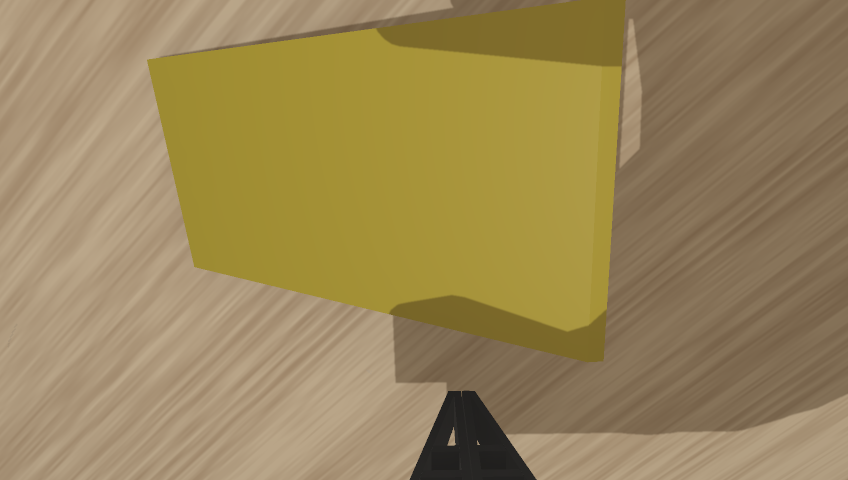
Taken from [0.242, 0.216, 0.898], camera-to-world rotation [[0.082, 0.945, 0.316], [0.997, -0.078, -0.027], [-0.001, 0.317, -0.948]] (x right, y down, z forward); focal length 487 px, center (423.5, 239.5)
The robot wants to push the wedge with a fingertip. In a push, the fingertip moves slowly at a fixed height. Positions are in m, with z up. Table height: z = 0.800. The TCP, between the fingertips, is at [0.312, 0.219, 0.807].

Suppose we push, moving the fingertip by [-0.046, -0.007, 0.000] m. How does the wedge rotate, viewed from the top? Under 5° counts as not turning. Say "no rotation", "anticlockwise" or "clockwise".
no rotation

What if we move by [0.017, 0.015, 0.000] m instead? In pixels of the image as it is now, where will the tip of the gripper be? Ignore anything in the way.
[528, 463]
